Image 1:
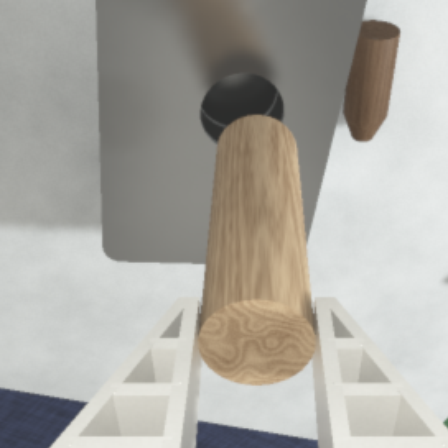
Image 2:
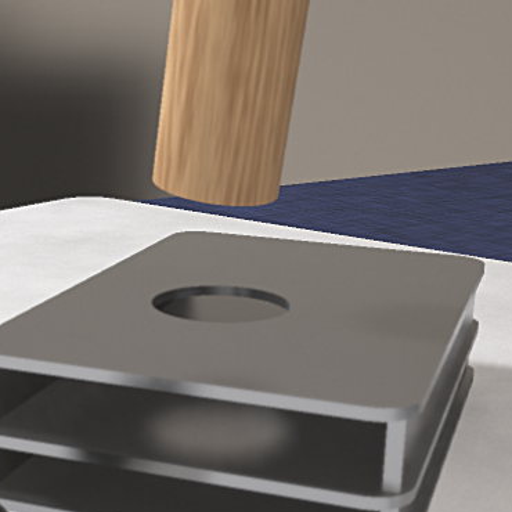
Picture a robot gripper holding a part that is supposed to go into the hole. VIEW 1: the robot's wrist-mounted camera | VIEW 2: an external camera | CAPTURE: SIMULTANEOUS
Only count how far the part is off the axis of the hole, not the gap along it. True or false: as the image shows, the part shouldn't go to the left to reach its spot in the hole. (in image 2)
True
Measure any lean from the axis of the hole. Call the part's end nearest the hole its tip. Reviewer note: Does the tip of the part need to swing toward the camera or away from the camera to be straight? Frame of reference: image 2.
The tip needs to swing 6° toward the camera.
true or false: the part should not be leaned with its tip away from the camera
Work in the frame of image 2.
true
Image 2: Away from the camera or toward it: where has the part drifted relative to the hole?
Away from it
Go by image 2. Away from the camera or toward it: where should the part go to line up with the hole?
Toward it
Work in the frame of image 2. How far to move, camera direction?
1.2 mm toward the camera.
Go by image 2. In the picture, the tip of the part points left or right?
left
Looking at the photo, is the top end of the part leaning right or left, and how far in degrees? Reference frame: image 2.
Right, 6°
